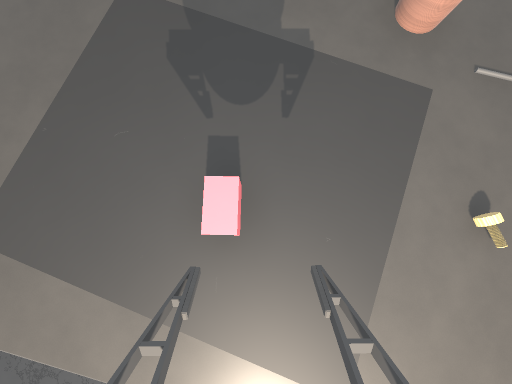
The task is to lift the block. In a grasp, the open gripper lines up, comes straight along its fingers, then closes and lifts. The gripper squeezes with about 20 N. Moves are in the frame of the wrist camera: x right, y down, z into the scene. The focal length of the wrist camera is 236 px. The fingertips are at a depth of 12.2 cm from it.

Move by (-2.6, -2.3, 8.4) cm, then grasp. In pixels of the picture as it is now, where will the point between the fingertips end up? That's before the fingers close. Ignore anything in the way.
(226, 211)

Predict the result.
It's held firmly, and lifts cleanly.

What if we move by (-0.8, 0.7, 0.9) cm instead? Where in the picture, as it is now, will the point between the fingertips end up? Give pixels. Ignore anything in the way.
(241, 276)

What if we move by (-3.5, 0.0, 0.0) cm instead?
(187, 269)

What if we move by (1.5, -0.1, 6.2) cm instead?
(275, 242)

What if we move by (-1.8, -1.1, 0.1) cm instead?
(221, 247)

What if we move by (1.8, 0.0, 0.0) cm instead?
(291, 269)

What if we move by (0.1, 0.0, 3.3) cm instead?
(256, 252)

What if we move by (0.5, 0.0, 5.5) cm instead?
(262, 245)

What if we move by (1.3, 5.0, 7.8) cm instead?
(270, 297)
